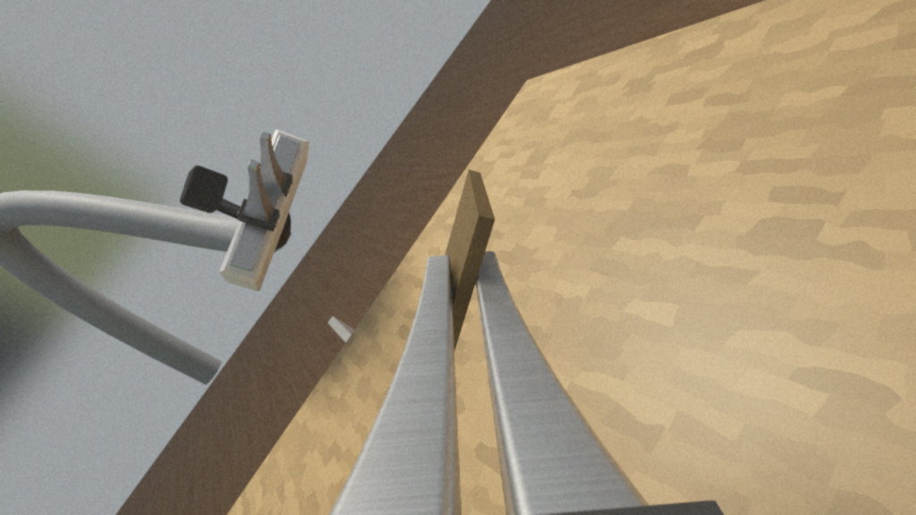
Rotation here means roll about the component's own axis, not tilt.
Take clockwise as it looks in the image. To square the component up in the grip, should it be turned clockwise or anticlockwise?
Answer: Anticlockwise
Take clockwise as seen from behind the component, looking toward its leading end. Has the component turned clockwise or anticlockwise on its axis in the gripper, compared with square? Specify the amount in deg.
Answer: Clockwise, 20°
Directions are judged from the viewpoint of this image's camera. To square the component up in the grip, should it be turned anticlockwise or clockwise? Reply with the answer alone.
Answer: Anticlockwise
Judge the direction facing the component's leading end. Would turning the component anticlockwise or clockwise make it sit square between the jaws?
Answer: Clockwise
